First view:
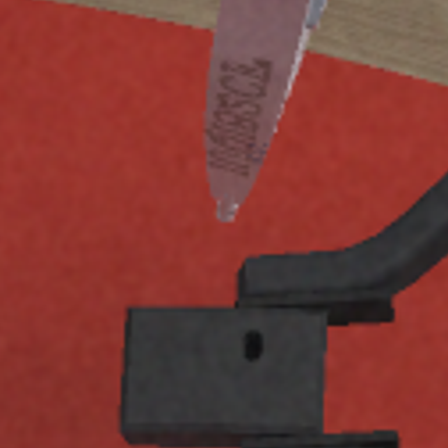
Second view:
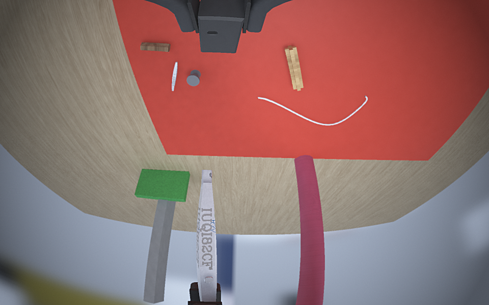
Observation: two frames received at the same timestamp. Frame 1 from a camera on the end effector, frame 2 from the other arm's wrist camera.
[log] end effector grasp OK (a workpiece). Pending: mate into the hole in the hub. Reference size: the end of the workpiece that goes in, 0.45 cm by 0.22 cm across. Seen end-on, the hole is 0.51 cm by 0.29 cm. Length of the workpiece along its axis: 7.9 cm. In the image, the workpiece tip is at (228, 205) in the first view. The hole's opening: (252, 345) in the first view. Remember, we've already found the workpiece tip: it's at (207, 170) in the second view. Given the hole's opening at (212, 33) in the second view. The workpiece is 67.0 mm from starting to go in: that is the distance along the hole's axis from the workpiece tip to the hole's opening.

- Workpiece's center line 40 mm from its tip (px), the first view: (262, 42)
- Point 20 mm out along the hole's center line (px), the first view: (246, 312)
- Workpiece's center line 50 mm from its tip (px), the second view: (206, 278)
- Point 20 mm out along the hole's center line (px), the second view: (209, 67)
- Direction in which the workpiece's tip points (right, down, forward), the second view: [0.02, -0.99, 0.16]
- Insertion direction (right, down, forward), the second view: [0.00, -1.00, 0.02]
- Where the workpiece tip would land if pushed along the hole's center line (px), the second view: (212, 33)
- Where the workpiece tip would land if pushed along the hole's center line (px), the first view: (251, 346)

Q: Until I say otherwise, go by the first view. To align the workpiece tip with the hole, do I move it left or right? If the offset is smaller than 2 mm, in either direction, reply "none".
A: none

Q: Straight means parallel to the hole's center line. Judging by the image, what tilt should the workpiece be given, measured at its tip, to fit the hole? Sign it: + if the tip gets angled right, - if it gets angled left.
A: 7°

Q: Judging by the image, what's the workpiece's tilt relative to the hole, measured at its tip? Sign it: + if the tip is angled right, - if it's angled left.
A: -7°

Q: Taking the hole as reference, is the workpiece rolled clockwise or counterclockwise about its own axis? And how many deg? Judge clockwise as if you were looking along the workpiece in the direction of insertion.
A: Hard to tell from this view: probably between 19° clockwise and 11° counterclockwise. A closer look or another angle would help.

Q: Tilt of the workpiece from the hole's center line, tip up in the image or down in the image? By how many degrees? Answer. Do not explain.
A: Down, 2°

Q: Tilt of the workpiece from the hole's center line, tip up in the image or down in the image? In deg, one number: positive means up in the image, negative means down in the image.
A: -2
